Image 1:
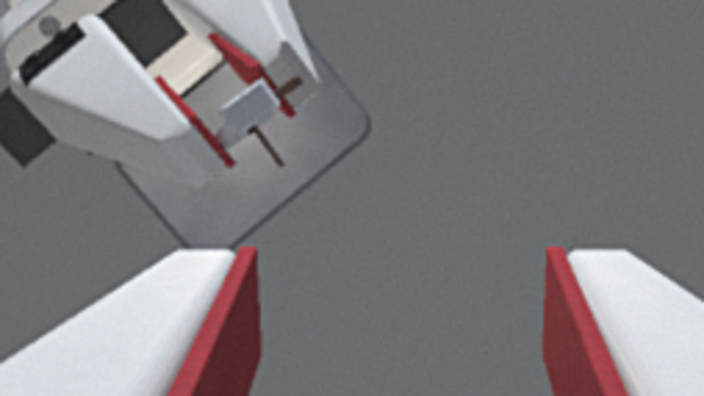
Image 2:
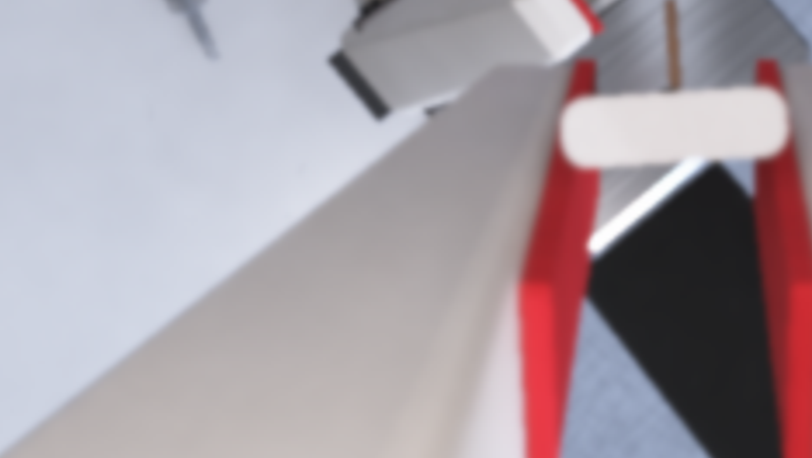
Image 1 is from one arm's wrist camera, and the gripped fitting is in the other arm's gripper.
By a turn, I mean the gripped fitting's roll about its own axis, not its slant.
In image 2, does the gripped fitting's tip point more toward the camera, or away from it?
away
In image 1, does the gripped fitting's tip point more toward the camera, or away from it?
toward
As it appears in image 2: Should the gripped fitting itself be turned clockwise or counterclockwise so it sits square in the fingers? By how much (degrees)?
clockwise, 4°
